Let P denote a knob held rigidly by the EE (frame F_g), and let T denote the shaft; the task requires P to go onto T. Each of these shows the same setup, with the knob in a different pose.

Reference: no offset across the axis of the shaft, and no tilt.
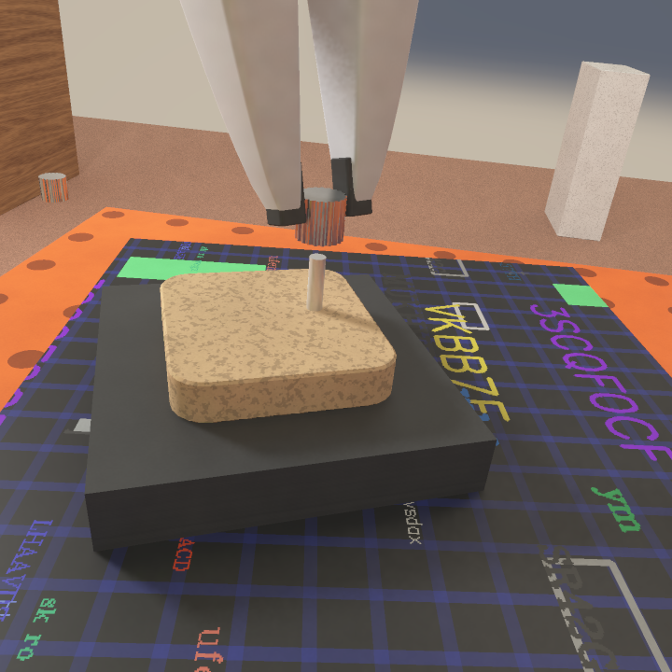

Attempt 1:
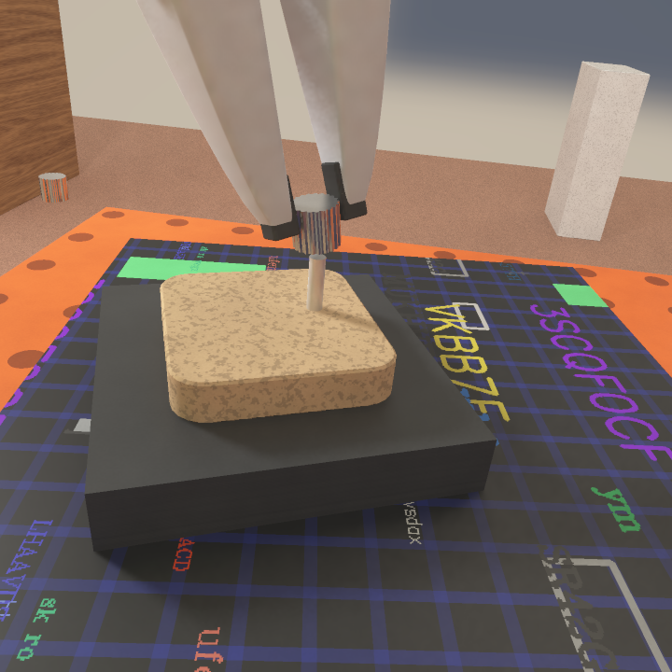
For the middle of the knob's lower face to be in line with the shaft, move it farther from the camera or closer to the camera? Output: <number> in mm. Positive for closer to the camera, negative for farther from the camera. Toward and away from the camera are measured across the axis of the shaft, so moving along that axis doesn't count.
1.2
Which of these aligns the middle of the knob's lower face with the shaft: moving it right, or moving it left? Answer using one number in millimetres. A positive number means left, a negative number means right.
-0.6
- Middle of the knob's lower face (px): (317, 243)

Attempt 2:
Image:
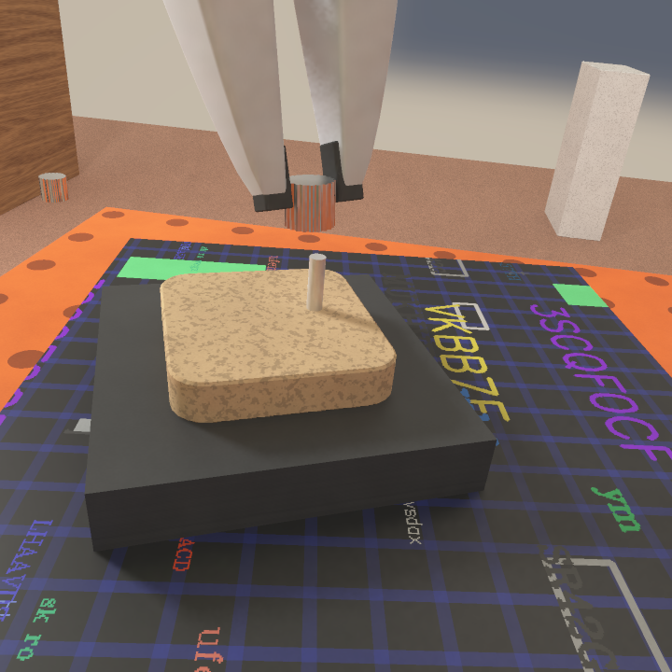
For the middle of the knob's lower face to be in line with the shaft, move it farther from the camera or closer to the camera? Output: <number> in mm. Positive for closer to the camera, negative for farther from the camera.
-2.5
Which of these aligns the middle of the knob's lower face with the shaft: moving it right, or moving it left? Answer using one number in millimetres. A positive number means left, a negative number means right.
-3.6
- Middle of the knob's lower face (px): (309, 225)
